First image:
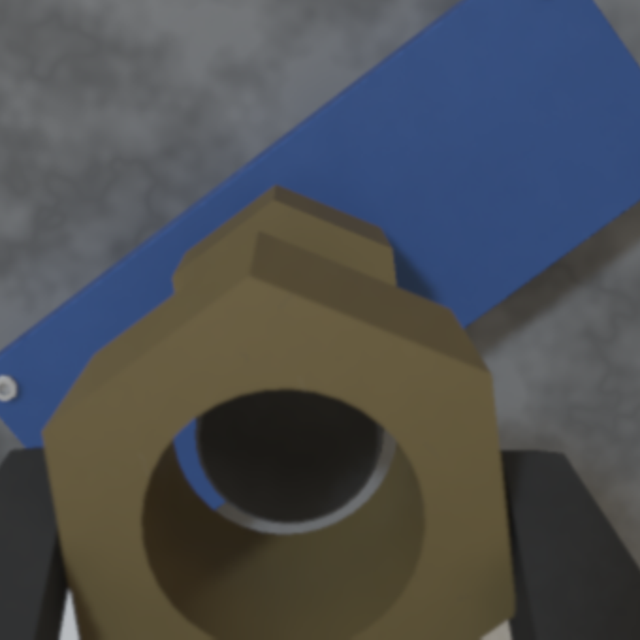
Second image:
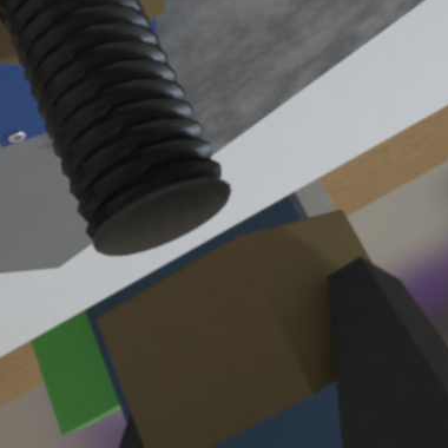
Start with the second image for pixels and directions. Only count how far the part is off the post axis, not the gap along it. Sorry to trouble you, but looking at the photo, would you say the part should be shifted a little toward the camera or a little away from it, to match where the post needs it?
toward

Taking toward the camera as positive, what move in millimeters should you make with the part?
4 mm

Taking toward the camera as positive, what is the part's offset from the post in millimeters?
-4 mm

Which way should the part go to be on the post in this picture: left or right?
left

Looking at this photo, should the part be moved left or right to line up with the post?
It should be moved left.

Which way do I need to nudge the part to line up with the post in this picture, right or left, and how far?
Left, 4 mm
